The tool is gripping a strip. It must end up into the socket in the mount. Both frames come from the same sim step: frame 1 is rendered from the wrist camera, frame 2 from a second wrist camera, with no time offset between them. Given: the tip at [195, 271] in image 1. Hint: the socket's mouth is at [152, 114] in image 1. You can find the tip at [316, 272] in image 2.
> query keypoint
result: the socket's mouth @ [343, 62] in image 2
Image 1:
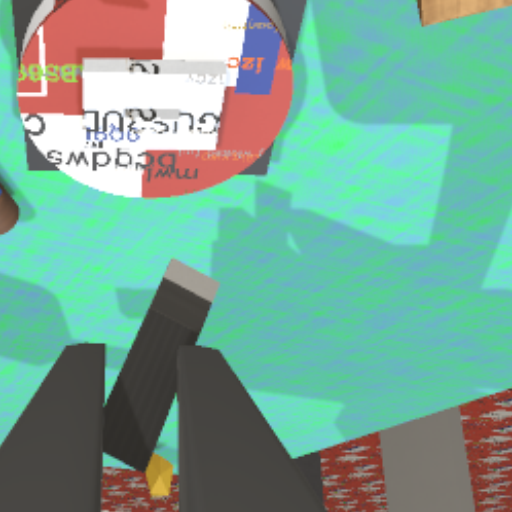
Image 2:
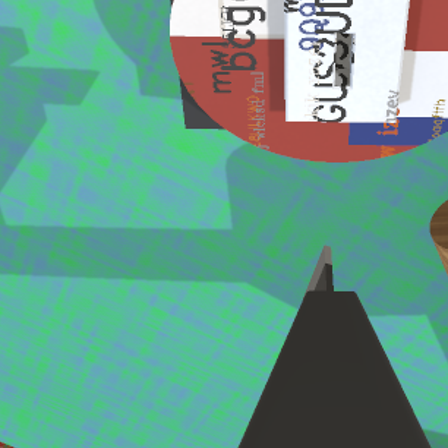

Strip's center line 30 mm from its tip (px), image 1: [123, 442]
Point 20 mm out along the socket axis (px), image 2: [345, 171]
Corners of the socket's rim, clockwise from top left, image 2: [336, 34], [353, 34], [350, 88], [334, 87]
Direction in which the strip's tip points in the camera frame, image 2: [0.01, -0.54, 0.84]
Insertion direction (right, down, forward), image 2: [0.03, -0.80, 0.60]
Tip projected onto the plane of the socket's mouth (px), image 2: [317, 96]
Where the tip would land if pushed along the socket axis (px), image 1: [187, 130]

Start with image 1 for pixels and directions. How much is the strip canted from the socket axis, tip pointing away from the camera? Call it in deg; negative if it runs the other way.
3

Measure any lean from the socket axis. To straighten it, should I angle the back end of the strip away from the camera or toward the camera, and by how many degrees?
Away from the camera, 3 degrees

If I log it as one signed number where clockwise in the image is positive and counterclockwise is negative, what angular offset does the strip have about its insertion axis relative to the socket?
18°

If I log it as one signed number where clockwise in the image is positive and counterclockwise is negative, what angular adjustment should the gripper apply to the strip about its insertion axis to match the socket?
-18°

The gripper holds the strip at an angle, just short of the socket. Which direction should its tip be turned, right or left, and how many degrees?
Left, 20 degrees

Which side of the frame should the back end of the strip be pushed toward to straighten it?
Right

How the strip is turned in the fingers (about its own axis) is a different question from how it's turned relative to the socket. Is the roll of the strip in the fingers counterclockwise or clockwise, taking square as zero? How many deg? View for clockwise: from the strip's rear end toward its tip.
Clockwise, 18 degrees

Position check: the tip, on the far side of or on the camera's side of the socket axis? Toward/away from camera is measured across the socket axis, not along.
Far side

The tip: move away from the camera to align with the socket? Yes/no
No

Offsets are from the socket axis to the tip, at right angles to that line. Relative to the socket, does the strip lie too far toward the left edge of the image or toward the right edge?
It lies too far toward the right edge.

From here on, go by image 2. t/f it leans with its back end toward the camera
true

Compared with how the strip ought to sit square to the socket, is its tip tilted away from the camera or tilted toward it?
Away from the camera
